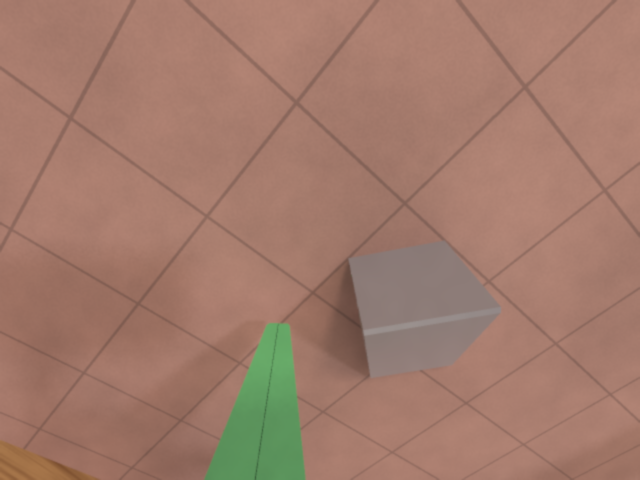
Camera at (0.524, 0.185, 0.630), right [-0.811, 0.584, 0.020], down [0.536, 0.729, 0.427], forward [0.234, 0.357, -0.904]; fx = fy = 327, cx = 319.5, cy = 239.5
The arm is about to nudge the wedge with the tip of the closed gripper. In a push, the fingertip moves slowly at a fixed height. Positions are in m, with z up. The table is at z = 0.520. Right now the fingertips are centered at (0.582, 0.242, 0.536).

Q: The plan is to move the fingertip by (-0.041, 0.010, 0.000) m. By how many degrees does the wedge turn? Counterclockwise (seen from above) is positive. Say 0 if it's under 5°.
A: -25

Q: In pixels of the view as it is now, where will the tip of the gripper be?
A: (390, 288)

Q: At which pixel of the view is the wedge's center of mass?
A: (410, 318)

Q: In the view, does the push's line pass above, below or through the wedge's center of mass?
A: Above it
